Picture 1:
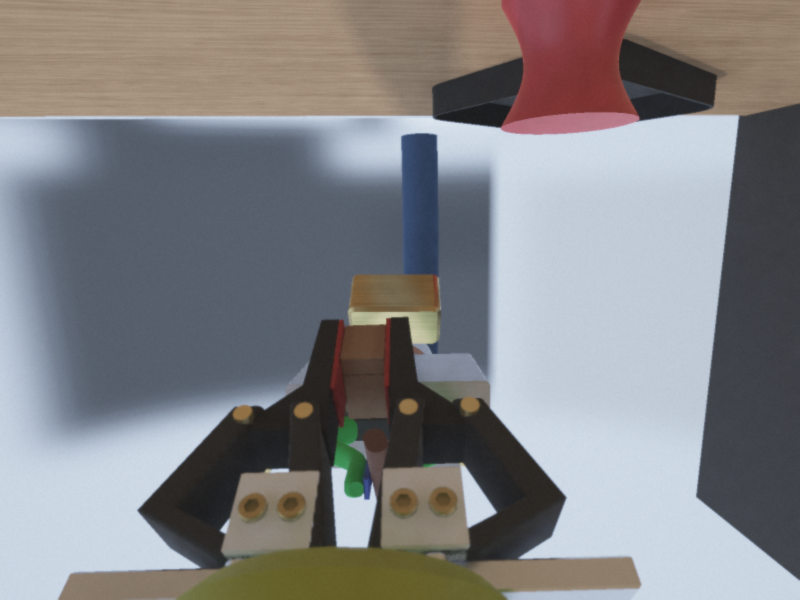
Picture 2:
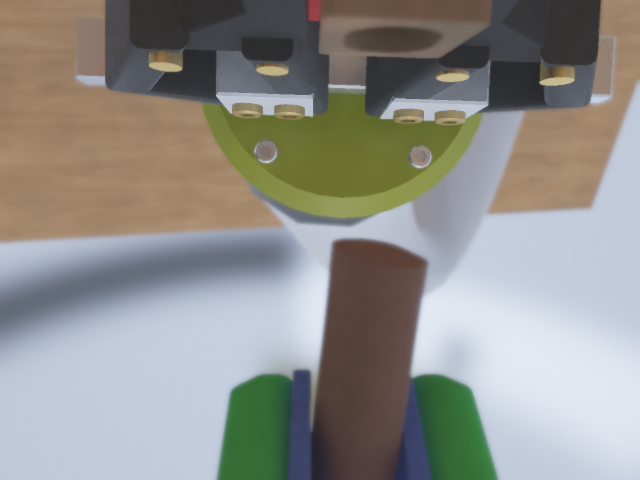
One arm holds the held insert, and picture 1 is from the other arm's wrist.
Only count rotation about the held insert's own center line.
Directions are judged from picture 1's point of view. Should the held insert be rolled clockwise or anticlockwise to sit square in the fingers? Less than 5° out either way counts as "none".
clockwise

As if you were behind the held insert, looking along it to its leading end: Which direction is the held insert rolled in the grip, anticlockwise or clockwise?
clockwise

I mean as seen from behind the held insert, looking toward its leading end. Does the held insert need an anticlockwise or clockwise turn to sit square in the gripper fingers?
anticlockwise

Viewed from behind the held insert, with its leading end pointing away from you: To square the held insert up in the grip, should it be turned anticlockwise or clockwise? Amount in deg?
anticlockwise, 22°
